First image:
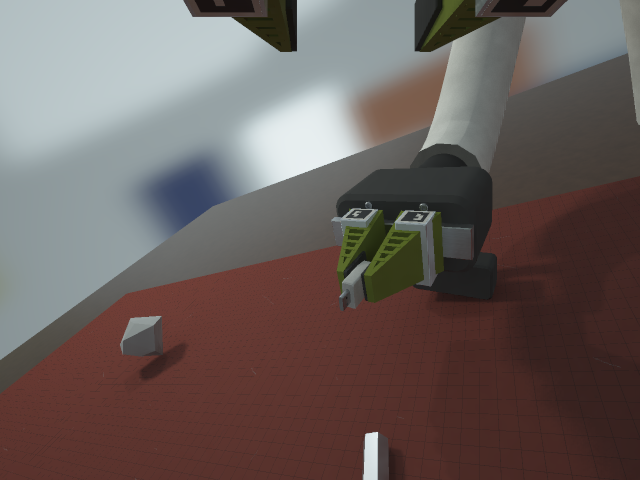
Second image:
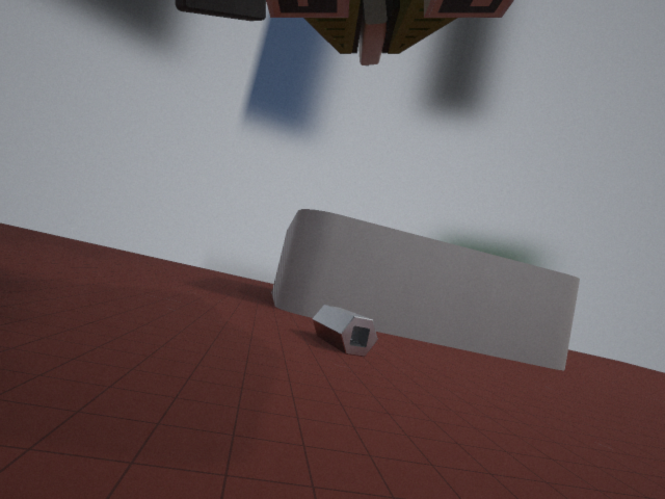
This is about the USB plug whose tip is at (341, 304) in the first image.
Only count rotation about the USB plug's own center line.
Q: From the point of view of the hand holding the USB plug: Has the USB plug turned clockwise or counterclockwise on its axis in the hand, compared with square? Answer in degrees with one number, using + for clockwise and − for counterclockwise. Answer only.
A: -5.2
